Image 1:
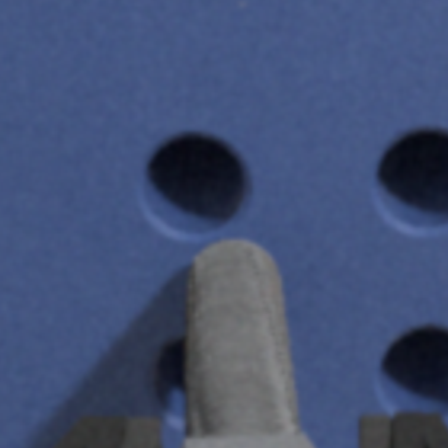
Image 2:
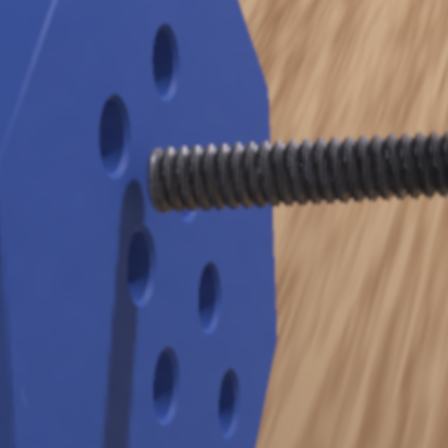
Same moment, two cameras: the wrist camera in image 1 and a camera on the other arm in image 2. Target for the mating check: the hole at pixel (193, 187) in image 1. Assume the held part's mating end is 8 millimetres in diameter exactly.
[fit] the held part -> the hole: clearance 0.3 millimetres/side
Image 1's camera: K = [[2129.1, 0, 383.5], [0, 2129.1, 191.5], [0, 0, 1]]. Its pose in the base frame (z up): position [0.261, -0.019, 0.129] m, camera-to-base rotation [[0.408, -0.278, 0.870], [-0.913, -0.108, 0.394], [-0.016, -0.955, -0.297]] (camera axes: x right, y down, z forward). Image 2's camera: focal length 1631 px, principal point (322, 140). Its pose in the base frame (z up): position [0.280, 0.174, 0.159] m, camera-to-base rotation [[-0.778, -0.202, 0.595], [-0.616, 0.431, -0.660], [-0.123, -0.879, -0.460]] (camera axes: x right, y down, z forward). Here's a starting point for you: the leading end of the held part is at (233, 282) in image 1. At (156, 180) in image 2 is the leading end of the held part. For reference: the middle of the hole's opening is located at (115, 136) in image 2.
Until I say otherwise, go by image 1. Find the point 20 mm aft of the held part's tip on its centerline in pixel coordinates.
(238, 364)
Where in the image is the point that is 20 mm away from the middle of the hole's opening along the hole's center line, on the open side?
(178, 266)
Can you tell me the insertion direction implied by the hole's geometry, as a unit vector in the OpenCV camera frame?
[-0.03, -0.30, 0.95]
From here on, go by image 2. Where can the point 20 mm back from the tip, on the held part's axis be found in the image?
(321, 171)
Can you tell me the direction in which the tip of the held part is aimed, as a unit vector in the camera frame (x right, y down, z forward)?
[-0.98, 0.06, 0.21]
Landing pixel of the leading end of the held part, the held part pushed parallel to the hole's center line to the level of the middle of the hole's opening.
(135, 180)
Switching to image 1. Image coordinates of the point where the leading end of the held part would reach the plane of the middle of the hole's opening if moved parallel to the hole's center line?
(234, 272)
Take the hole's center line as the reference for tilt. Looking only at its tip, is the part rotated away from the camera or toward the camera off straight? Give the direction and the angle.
Away from the camera, 2°
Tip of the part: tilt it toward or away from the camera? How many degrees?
Toward, 2°
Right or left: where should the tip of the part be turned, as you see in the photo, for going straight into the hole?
right
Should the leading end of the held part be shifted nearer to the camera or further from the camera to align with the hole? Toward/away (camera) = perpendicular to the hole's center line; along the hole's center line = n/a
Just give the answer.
nearer
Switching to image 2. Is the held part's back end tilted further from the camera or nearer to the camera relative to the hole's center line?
further
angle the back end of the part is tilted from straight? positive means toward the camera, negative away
-2°
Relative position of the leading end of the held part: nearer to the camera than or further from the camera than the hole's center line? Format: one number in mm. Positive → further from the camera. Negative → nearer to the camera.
6.4
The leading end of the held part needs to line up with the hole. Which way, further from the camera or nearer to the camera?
nearer
